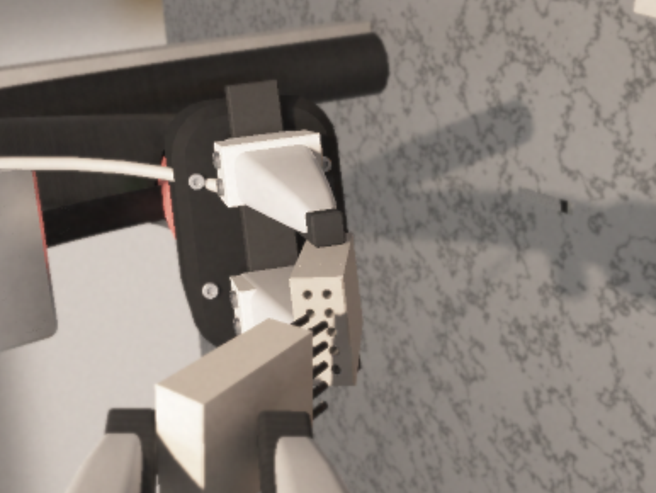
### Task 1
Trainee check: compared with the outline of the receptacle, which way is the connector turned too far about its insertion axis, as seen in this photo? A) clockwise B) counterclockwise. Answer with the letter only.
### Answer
A
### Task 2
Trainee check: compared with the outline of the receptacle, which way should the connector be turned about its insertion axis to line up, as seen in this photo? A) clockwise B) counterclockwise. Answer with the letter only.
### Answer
B
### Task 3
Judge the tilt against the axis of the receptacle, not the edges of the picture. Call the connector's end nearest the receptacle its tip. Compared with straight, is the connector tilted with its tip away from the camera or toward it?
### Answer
It's tilted with its tip toward the camera.
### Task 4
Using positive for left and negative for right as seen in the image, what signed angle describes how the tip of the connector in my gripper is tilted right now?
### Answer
-23°
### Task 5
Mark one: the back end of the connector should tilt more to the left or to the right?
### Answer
right
